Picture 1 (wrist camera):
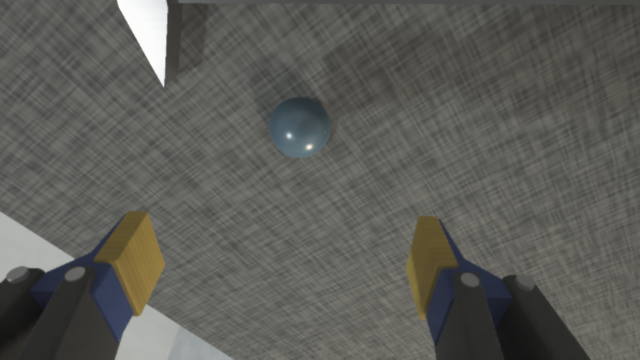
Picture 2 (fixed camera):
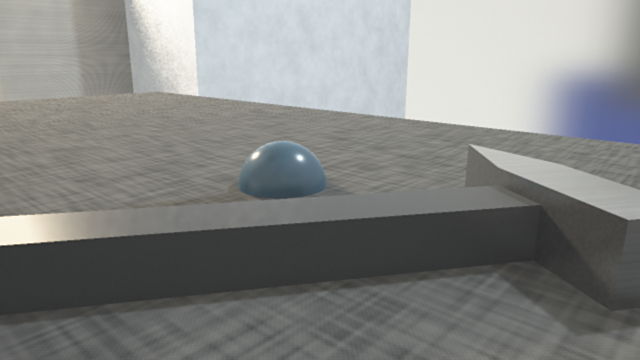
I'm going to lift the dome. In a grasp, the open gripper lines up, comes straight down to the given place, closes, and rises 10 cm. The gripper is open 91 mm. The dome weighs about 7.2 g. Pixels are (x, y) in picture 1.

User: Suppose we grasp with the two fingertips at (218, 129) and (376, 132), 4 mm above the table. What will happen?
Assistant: It's held firmly, and lifts cleanly.
